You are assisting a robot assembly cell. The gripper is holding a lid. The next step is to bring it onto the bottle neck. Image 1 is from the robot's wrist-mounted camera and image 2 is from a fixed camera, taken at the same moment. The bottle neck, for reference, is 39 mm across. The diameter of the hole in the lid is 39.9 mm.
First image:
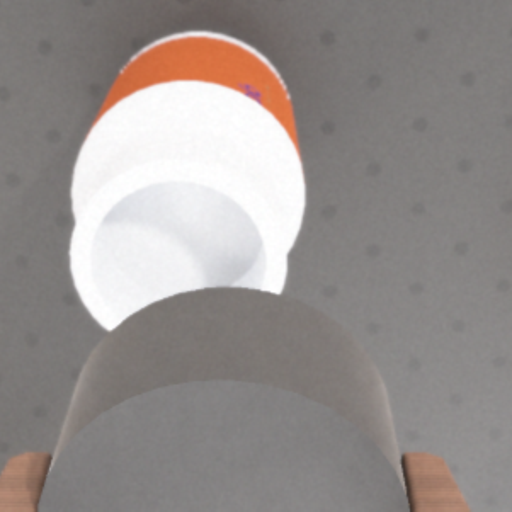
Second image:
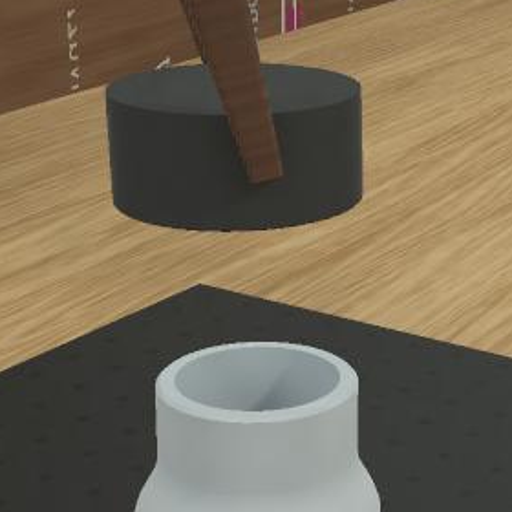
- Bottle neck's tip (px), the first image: (178, 262)
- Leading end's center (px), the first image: (230, 425)
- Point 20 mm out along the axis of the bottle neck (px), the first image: (169, 321)
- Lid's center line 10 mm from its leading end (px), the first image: (227, 477)
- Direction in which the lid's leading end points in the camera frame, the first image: [0.02, -0.32, 0.95]
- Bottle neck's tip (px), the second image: (258, 377)
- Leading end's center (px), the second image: (240, 196)
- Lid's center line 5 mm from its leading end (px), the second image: (239, 170)
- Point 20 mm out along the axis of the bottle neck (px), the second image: (257, 282)
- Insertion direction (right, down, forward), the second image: [-0.07, 0.94, 0.33]
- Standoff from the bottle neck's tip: 40.6 mm
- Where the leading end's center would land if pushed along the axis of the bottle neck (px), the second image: (242, 399)
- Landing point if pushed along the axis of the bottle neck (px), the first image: (234, 283)

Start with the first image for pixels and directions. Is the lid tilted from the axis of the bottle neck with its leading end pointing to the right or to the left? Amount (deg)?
1° right

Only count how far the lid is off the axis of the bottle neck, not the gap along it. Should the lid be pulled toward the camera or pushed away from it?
pulled

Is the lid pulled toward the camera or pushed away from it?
pushed

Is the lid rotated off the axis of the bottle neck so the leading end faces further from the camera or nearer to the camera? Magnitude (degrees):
2° nearer

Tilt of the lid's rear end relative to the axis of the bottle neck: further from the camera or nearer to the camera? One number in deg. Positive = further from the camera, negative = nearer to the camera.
2

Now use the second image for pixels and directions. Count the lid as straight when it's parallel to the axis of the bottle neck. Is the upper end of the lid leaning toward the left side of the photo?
Yes

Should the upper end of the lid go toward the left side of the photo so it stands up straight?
No

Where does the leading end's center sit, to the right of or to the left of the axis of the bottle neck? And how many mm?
2.9 mm left

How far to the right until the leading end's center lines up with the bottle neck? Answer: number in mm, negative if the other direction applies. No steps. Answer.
2.9
